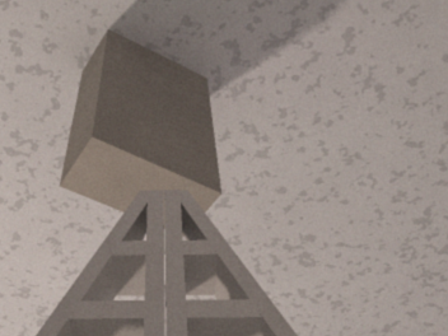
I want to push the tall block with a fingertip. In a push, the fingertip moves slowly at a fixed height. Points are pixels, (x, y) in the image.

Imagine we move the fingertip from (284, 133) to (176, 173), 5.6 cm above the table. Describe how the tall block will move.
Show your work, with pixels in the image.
In the image, it goes mostly left.
The center of mass is at (143, 124). Projected to the push's height, it's at (142, 142).
The push's line passes below the center of mass.
Pushing left, below the center of mass, turns it clockwise.
Answer: It slides, and turns clockwise by about 35° (seen from above).
